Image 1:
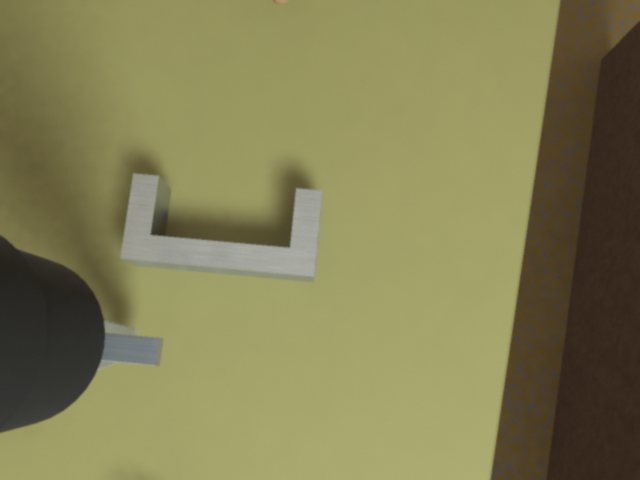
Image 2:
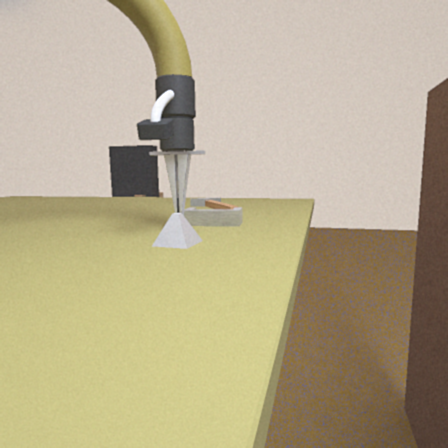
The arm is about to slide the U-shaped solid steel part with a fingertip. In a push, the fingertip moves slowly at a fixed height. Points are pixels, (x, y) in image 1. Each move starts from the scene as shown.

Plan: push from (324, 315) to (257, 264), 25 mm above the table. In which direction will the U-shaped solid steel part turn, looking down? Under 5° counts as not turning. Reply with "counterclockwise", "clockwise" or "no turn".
counterclockwise

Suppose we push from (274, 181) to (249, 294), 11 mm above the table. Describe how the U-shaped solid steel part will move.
It slides, and turns clockwise by about 30° (seen from above).

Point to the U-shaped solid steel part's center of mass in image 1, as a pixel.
(224, 242)
